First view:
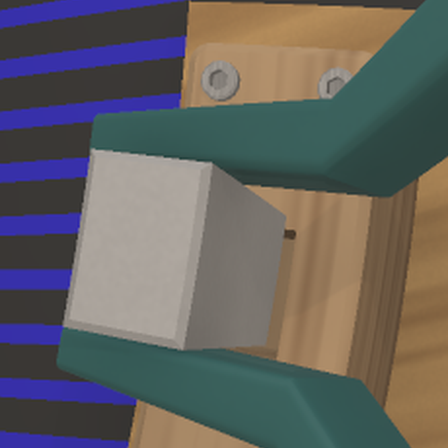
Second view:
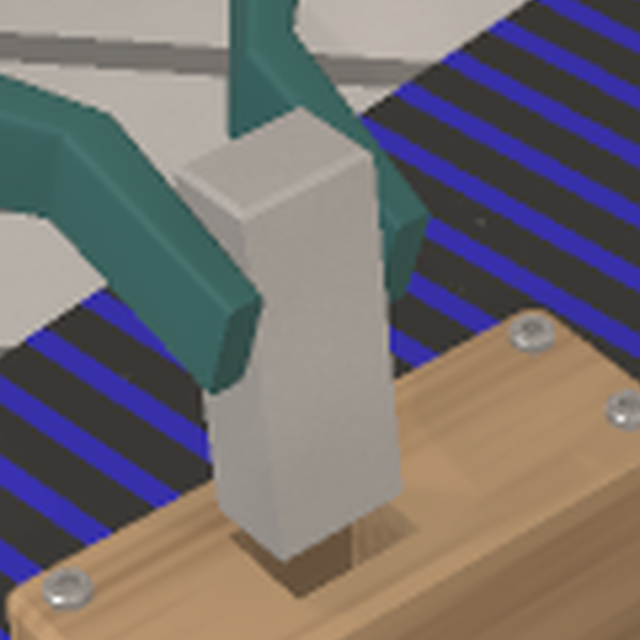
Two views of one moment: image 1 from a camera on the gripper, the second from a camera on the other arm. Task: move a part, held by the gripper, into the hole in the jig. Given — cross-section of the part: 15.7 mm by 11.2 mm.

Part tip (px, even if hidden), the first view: (234, 273)
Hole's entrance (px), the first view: (243, 289)
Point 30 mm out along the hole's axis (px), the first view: (166, 279)
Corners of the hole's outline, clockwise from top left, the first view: (210, 219), (296, 230), (276, 361), (190, 345)
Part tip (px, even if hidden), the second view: (310, 506)
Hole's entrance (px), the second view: (324, 533)
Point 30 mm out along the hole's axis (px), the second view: (320, 319)
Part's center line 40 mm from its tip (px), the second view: (276, 196)
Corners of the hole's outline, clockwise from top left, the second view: (228, 536), (350, 468), (421, 529), (297, 600)
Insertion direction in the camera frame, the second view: [0.03, 0.75, 0.66]
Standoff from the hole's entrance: 5.0 mm
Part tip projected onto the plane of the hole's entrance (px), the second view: (311, 540)
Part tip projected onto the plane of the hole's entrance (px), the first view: (245, 275)
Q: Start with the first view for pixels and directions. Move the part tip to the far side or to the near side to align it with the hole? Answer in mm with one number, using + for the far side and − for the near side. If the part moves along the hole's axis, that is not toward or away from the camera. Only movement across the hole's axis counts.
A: 0.0
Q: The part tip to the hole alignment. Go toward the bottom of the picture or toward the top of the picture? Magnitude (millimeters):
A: Down, 1.7 mm
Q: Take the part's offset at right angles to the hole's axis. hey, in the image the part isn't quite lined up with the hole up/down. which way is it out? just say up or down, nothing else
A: up
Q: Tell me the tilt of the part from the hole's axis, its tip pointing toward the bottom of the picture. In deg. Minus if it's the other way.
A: 1
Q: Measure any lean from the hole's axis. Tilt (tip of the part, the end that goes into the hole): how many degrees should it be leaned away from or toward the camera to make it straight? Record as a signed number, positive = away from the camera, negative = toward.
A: -5°
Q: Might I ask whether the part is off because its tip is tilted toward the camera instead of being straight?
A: No
